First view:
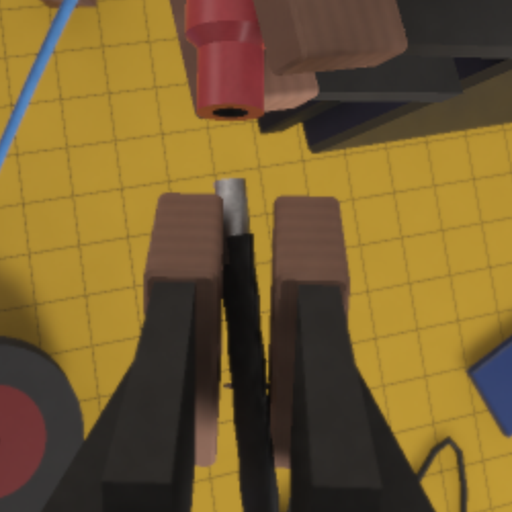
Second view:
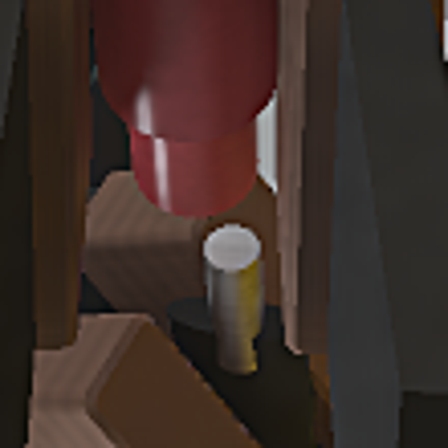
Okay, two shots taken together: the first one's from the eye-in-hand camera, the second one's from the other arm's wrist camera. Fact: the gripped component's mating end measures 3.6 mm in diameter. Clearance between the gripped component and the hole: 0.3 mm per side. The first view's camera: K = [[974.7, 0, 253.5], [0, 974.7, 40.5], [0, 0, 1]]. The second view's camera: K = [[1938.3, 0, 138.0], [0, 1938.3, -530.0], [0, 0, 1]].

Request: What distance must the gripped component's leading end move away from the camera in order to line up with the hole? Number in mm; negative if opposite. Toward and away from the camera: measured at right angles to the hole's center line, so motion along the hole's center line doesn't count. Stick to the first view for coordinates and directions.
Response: -2
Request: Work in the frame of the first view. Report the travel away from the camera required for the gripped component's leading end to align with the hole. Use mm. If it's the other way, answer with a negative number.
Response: -2
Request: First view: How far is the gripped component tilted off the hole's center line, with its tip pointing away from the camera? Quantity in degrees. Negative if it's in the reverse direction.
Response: -5
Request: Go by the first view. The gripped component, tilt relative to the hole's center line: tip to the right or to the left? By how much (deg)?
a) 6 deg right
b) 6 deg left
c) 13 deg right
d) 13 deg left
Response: b
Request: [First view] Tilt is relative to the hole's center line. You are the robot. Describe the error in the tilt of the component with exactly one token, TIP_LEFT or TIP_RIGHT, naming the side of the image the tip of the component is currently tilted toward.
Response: TIP_LEFT
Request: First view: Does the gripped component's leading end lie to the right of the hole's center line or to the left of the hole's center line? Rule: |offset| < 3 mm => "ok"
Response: ok
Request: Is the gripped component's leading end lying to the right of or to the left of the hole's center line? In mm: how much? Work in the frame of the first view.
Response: 0 mm
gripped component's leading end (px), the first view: [229, 180]
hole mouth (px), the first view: [230, 112]
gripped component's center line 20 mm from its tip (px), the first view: [246, 362]
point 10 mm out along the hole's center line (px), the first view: [229, 199]
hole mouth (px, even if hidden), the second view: [196, 161]
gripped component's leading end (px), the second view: [231, 247]
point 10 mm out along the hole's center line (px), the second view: [202, 257]
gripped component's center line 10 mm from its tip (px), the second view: [241, 355]
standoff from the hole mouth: 7 mm
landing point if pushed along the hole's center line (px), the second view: [228, 176]
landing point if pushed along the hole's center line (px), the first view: [230, 117]
